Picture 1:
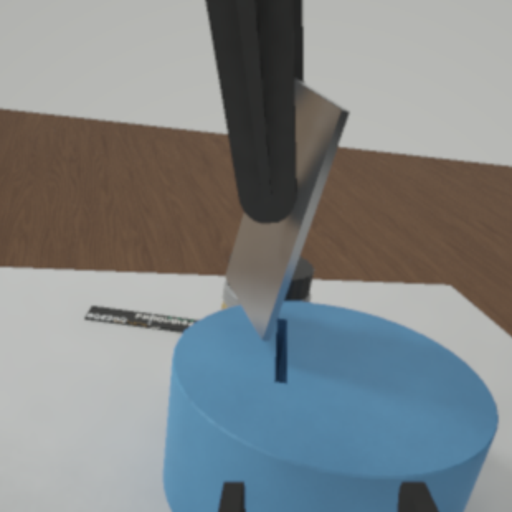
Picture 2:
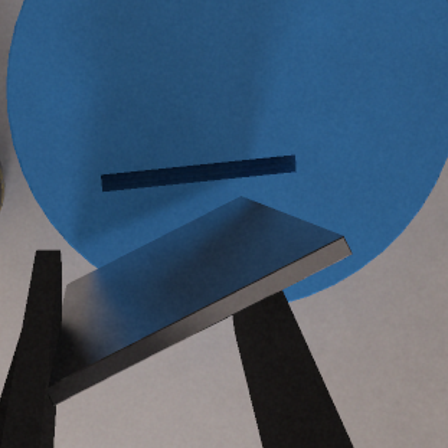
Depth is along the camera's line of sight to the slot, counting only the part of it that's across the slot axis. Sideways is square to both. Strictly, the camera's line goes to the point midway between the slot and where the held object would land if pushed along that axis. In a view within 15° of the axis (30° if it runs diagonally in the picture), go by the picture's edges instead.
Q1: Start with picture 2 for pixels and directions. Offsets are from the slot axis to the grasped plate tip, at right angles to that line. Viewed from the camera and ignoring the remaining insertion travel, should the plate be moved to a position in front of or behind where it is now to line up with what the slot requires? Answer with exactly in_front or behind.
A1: in_front
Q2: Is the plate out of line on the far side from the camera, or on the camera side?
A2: On the far side from the camera, 9.8 mm.
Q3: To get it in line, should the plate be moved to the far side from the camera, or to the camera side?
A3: To the camera side, 9.8 mm.
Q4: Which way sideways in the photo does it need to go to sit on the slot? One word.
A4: right
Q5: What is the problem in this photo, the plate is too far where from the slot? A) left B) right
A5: A
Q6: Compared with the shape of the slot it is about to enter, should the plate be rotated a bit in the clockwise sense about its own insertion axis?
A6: Yes
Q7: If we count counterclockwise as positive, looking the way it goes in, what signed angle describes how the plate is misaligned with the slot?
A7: 21°
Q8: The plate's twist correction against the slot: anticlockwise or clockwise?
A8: The twist correction is clockwise.
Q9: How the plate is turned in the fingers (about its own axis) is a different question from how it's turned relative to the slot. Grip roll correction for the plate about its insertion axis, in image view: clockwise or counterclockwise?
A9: clockwise
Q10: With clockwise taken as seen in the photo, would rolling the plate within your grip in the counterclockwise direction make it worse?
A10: Yes
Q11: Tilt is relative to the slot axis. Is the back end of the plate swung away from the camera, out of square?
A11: No
